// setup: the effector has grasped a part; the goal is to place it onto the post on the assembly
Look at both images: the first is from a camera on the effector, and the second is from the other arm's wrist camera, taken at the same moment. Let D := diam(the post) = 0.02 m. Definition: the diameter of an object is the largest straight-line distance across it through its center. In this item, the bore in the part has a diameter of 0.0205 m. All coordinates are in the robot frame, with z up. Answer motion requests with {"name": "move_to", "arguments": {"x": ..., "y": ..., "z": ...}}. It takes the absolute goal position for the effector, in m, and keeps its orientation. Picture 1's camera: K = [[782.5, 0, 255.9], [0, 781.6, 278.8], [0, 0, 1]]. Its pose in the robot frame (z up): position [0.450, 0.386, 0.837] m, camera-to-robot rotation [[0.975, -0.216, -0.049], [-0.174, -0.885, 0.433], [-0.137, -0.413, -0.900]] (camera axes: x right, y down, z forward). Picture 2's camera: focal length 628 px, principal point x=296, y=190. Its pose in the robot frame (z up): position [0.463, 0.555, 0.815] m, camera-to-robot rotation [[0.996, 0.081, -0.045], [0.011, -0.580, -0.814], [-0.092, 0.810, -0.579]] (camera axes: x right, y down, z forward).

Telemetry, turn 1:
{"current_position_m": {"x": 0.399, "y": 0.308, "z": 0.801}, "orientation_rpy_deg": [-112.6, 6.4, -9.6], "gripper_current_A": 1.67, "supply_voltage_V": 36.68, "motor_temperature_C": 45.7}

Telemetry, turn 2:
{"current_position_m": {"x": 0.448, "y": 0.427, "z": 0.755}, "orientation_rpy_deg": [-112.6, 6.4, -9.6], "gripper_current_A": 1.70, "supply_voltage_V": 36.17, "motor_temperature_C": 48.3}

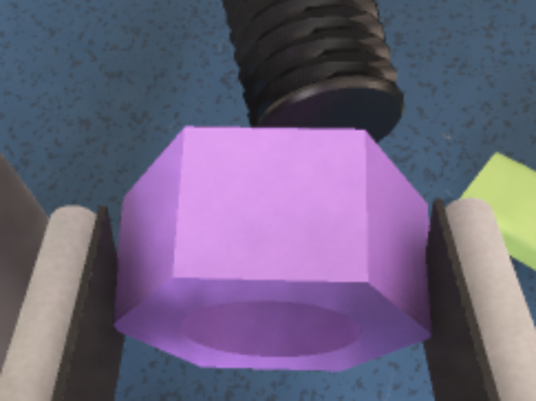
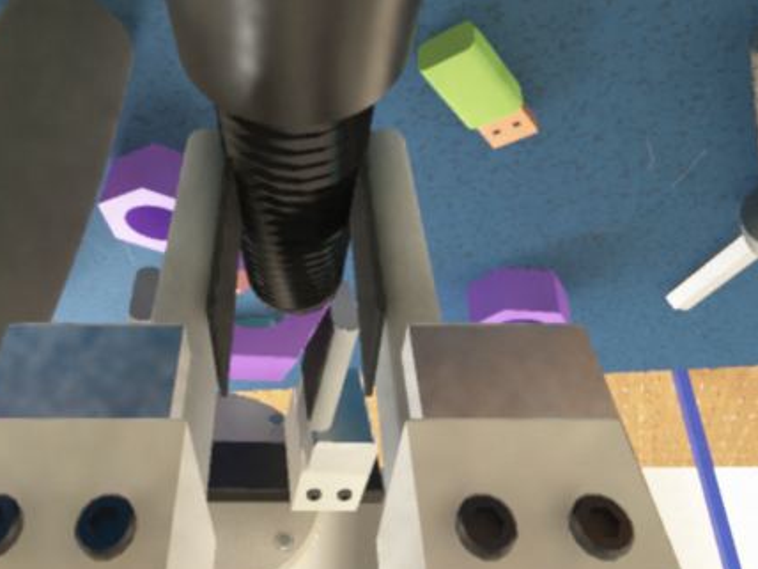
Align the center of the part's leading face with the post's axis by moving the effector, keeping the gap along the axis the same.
{"name": "move_to", "arguments": {"x": 0.457, "y": 0.427, "z": 0.754}}

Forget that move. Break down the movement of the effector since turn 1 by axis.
{"x": 0.049, "y": 0.119, "z": -0.046}
